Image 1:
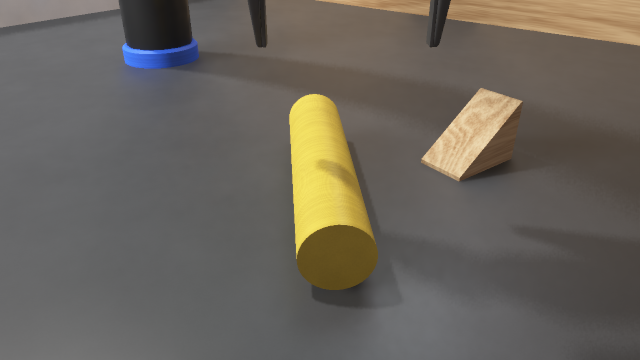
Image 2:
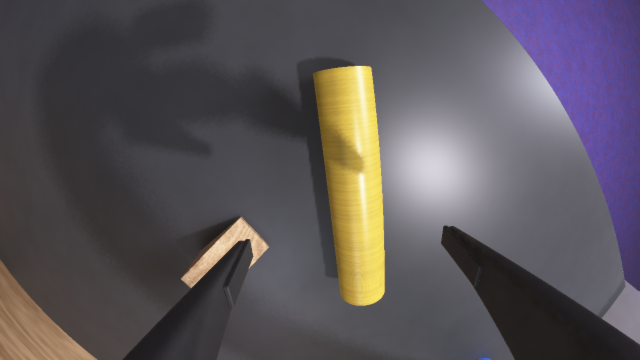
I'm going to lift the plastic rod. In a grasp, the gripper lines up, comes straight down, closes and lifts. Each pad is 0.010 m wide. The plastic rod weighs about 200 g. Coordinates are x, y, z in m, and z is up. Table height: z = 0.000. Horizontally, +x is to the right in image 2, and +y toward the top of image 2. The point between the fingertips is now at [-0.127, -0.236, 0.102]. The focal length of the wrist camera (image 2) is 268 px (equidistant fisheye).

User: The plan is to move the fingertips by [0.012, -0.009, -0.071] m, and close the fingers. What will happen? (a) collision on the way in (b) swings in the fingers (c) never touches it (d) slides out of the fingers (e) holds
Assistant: d

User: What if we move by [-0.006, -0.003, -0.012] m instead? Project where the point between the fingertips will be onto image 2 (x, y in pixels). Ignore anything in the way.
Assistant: [334, 236]

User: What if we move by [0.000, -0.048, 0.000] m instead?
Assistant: [344, 318]
